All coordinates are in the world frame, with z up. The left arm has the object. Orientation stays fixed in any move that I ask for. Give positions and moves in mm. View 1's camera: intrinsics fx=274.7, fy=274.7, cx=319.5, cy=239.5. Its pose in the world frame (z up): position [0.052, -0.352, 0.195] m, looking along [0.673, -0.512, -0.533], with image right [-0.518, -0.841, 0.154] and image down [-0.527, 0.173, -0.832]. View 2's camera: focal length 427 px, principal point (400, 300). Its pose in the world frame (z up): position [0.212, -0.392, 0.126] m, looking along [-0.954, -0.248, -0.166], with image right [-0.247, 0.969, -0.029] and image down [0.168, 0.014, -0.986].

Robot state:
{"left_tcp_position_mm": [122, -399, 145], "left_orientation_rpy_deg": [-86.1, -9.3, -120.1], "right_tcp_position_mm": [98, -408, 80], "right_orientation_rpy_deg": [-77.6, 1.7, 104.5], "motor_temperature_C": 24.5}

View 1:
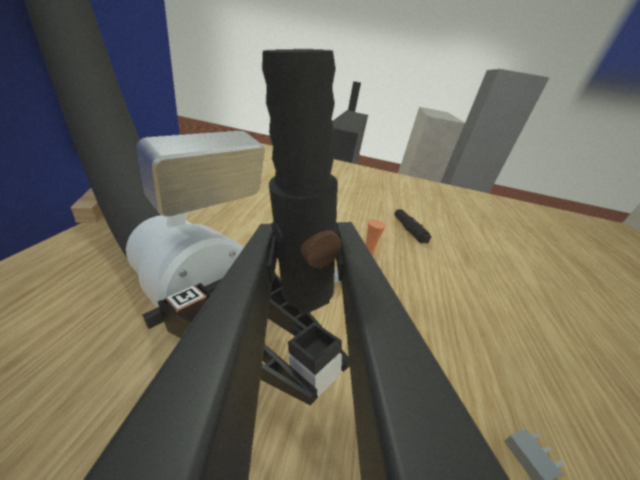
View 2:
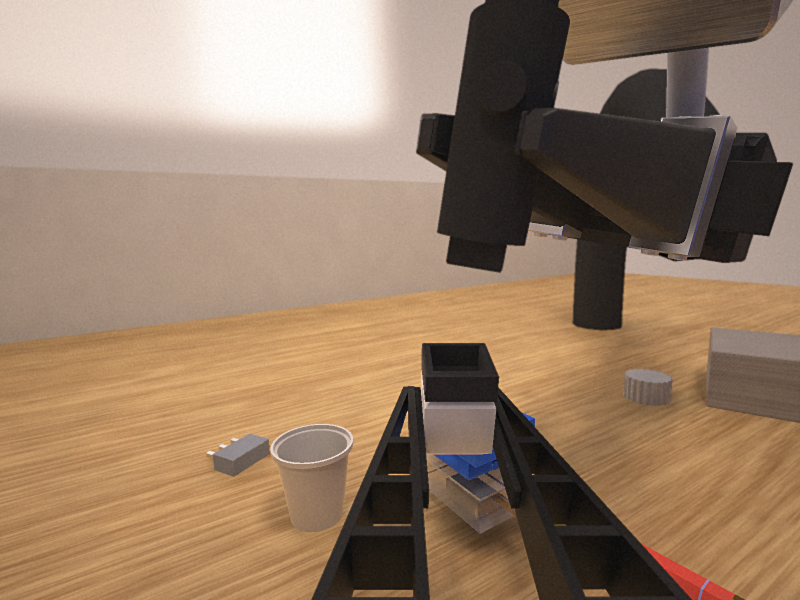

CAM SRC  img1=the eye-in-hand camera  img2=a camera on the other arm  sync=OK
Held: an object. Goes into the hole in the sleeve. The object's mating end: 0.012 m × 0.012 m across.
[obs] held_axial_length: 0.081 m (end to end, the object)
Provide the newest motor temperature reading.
24.5 C
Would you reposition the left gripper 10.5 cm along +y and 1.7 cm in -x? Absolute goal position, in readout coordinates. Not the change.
[105, -294, 145]
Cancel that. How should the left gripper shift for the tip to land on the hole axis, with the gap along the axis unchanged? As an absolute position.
[123, -402, 145]
